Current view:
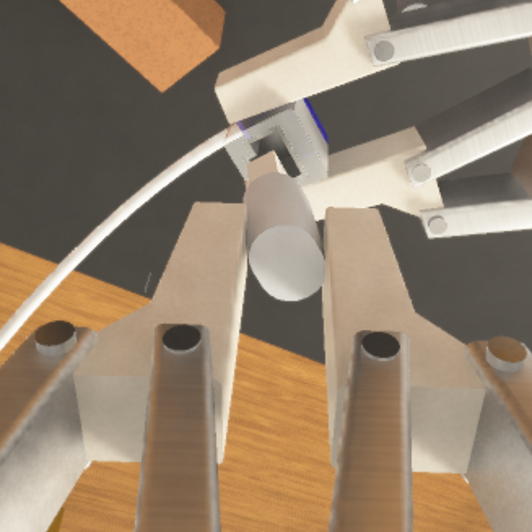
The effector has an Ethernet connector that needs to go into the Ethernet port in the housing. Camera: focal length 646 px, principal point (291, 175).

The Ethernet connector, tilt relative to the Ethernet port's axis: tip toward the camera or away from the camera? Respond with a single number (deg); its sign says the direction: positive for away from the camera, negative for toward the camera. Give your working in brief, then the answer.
Tip at (272, 178)
30 mm back along its center line: (284, 241)
If it were straight, that would be at (259, 252)
The difference has a component of 13.9 px toward the camera
At about 4.85 px/mm, that's 13.9 / 4.85 = 2.9 mm
Its back end leans asin(2.9 / 30) = 6° that way, so its tip points away from the camera
Answer: 6

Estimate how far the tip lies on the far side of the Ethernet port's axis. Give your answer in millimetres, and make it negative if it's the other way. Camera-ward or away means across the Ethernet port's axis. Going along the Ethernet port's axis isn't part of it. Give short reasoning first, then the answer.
Tip at (272, 178), Ethernet port at (276, 159)
Gap along the axis ≈ 10.3 mm
Pushed straight in, it lands at (276, 159)
Its miss has a component of 0.2 px away from the camera
Scale that way ≈ 3.92 px/mm
Offset = 0.2 / 3.92 = 0.1 mm
Answer: 0.1

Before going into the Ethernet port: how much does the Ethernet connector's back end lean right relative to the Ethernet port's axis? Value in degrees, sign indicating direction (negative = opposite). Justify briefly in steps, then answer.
Tip at (272, 178)
30 mm back along its center line: (284, 241)
If it were straight, that would be at (259, 252)
The difference has a component of 22.5 px right
At about 5.69 px/mm, that's 22.5 / 5.69 = 4.0 mm
Its back end leans asin(4.0 / 30) = 8° that way, so its tip points left
Answer: 8
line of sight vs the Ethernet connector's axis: 22°
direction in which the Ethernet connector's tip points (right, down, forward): [-0.09, -0.36, 0.93]
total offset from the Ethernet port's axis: 0.1 mm
